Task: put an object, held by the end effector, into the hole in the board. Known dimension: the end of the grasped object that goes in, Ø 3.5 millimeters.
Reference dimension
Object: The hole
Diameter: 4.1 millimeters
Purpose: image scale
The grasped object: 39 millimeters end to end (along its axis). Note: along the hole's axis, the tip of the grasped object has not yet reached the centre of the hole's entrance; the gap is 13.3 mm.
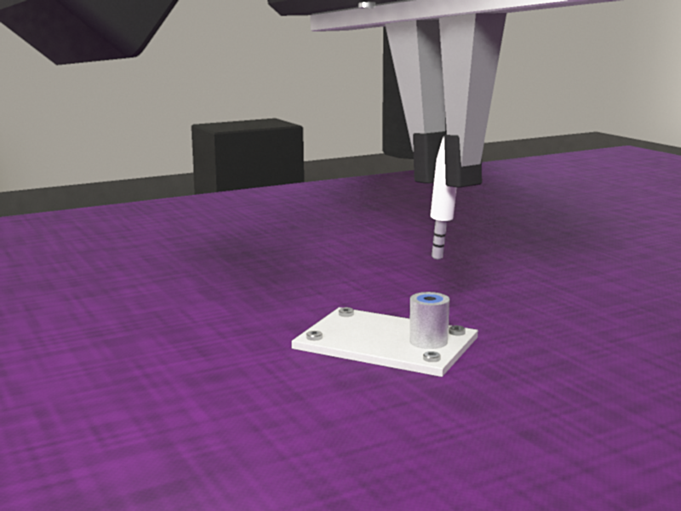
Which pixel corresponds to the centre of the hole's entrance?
[429, 298]

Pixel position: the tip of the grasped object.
[437, 257]

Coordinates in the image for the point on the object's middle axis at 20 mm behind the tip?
[443, 198]

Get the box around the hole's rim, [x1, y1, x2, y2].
[423, 296, 436, 300]

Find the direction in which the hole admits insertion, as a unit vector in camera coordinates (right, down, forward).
[0.00, 0.96, 0.29]

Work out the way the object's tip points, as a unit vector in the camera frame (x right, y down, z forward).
[-0.07, 0.92, 0.39]

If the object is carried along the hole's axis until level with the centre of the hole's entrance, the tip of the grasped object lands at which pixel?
[436, 297]

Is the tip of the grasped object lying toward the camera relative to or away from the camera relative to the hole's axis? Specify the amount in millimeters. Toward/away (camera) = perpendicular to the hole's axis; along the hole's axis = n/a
away, 2 mm

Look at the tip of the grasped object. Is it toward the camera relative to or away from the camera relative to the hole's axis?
away

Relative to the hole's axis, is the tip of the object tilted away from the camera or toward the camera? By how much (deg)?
away, 6°

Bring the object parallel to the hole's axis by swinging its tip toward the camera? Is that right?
yes

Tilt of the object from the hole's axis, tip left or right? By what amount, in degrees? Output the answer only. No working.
left, 4°

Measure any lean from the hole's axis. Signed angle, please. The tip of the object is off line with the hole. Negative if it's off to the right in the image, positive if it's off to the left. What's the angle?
4°
